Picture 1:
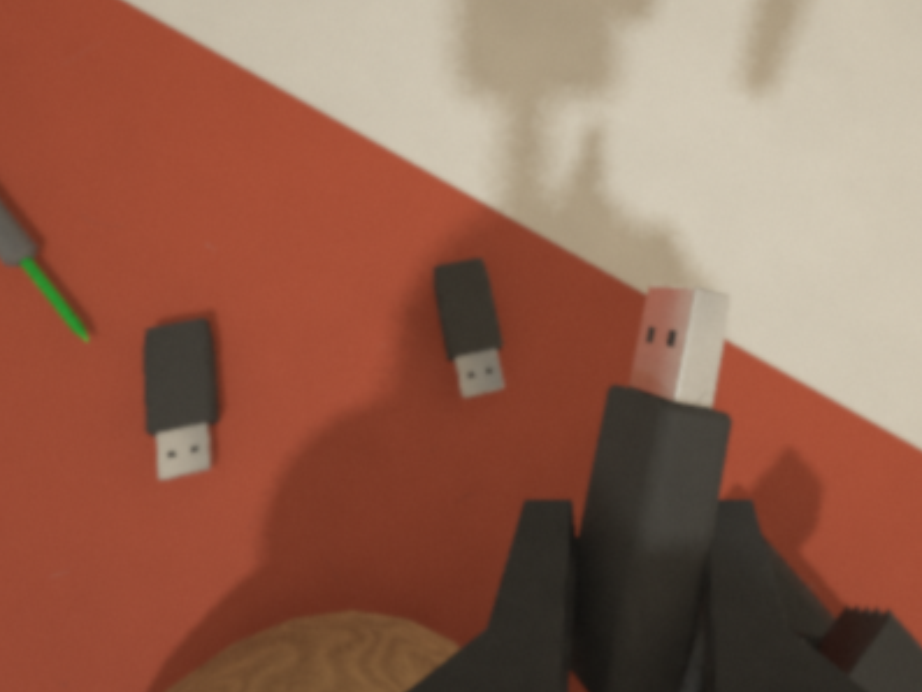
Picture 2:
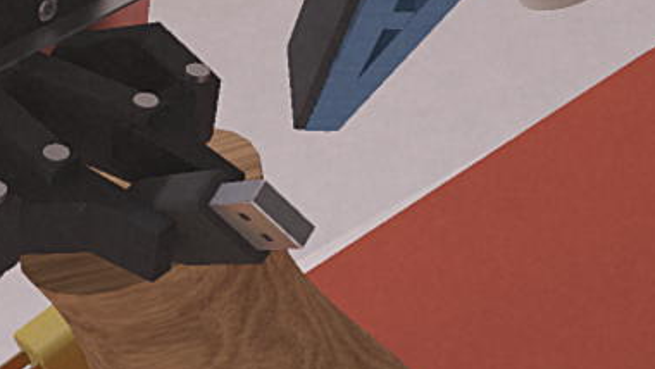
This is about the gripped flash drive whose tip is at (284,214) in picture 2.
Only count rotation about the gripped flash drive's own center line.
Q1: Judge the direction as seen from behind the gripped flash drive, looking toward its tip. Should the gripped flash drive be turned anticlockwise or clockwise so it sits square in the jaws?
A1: Anticlockwise
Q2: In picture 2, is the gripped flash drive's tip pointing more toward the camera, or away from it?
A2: Toward
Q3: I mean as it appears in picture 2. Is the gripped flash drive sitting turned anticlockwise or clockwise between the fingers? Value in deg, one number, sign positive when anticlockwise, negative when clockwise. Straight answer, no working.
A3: 25
